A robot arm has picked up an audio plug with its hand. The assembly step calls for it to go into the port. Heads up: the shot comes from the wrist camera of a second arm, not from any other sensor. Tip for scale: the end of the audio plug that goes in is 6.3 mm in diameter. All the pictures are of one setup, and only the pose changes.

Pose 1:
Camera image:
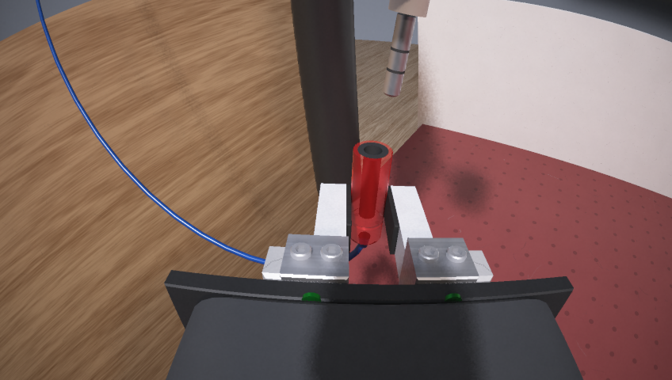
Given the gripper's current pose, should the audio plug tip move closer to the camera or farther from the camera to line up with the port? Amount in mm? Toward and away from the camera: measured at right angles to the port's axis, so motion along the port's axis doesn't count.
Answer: Closer, 10.5 mm

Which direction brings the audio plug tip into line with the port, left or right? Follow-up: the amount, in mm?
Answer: Left, 4.3 mm
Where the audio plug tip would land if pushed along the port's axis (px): (386, 137)
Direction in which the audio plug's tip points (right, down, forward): [-0.12, 0.78, 0.62]

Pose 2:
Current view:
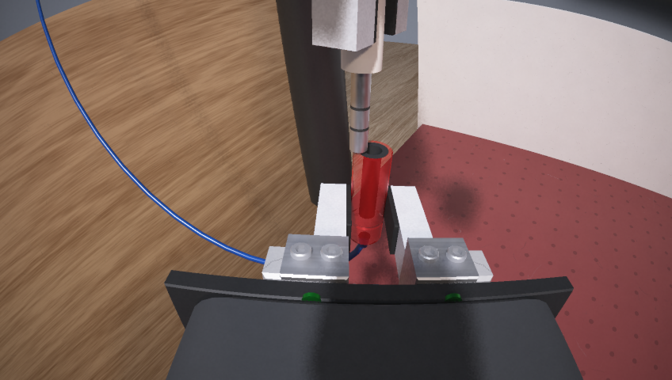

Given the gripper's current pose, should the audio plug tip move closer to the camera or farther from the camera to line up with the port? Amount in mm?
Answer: Farther, 1.6 mm

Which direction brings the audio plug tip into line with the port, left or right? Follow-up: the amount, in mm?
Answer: Right, 5.2 mm

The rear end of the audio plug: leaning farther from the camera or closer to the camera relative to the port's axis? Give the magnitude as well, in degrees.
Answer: Farther, 1°
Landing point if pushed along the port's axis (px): (358, 151)
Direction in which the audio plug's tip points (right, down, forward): [0.00, 0.80, 0.60]
